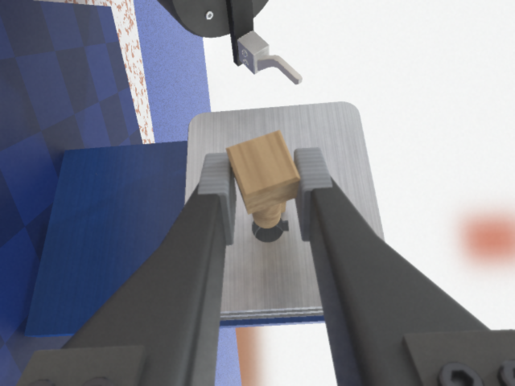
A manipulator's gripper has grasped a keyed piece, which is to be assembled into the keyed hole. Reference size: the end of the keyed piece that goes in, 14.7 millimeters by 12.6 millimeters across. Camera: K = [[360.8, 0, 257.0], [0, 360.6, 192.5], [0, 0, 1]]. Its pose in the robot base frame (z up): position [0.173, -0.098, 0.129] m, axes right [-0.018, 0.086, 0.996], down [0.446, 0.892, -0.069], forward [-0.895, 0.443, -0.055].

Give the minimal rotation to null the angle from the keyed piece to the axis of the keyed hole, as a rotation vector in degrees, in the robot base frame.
[1, 1, -6]
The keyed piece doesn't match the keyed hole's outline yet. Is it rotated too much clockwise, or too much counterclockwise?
It's rotated too much counterclockwise.
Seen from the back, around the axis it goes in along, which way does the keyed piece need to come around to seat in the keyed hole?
Clockwise
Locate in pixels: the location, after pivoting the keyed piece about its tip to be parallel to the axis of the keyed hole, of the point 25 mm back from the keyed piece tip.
(262, 190)
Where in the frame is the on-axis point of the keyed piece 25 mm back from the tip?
(265, 197)
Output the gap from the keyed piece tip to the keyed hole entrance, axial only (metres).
0.0009
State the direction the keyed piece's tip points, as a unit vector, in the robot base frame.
[-0.70, 0.71, -0.03]
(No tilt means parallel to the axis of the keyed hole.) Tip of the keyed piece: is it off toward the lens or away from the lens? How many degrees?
Away from the lens, 6.4°
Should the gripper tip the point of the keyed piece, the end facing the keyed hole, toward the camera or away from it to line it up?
Toward the camera
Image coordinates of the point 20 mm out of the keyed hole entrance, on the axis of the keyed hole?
(265, 209)
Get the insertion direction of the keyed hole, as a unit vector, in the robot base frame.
[-0.62, 0.78, 0.00]
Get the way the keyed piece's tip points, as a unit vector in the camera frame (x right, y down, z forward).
[0.04, 0.32, 0.95]
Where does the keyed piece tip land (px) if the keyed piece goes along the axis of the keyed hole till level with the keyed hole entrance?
(266, 215)
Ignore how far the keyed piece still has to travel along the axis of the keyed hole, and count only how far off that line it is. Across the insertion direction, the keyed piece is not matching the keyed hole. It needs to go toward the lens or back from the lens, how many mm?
Toward the lens, 5.6 mm.
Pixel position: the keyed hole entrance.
(267, 226)
